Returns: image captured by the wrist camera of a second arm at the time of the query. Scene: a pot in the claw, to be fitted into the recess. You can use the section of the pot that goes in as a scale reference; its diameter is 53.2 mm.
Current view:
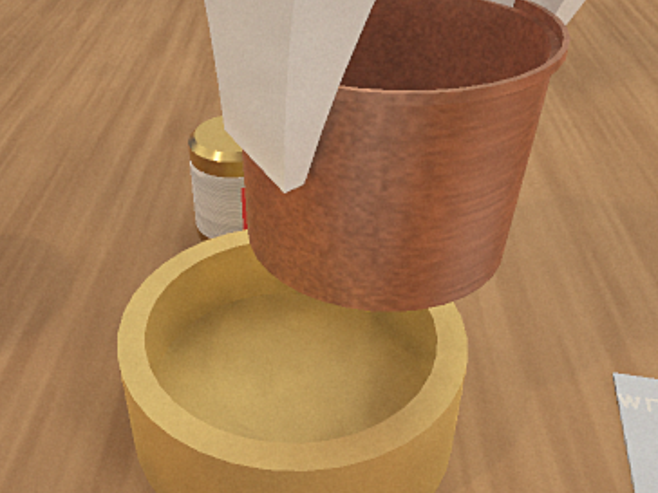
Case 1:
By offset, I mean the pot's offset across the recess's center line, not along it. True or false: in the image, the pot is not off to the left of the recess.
True
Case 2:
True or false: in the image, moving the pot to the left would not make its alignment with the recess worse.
True
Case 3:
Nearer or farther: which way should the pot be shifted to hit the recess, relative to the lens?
Nearer
